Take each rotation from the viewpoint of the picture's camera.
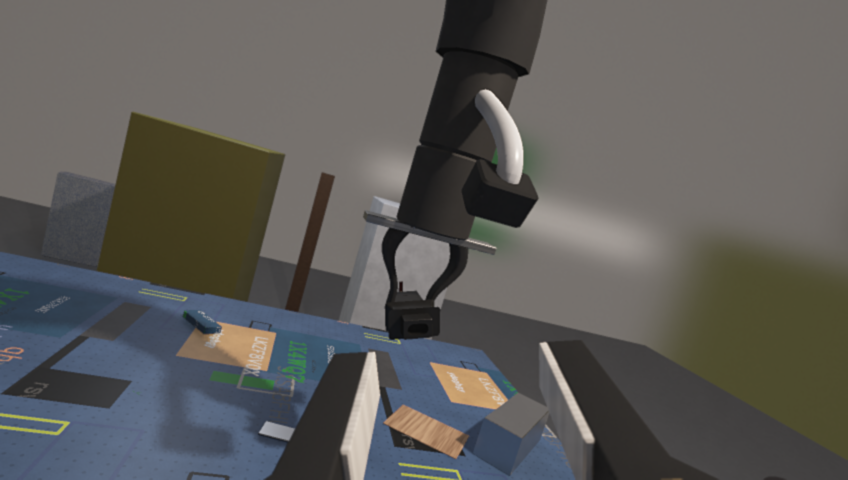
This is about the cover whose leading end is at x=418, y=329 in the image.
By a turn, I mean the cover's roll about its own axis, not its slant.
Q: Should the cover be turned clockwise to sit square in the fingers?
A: yes
